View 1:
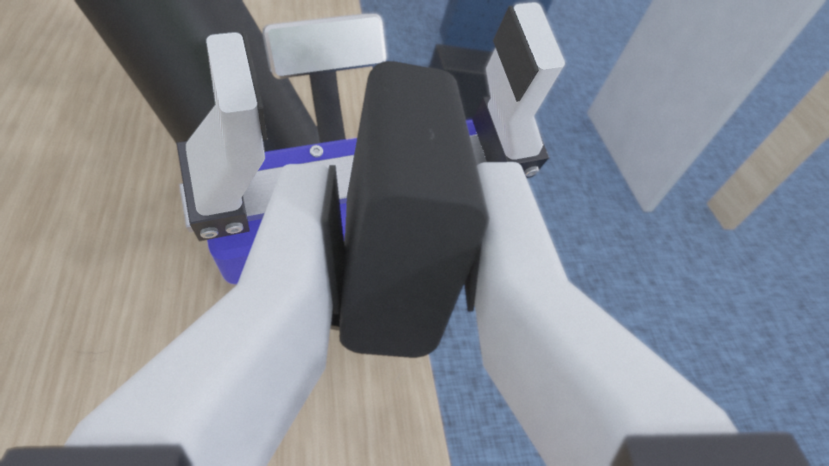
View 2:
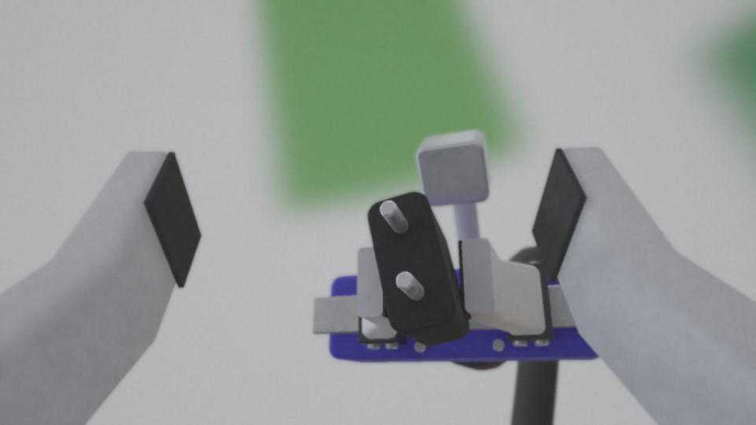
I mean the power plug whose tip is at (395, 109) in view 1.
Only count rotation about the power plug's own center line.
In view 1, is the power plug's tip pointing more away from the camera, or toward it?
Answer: away
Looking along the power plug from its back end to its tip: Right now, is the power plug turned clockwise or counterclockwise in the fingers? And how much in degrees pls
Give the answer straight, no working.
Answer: clockwise, 12°
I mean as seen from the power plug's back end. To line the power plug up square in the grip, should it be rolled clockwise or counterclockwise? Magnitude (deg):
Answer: counterclockwise, 12°
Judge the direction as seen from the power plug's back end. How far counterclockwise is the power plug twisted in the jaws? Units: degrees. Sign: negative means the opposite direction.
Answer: -12
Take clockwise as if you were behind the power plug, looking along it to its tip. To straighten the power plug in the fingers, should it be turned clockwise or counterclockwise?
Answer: counterclockwise
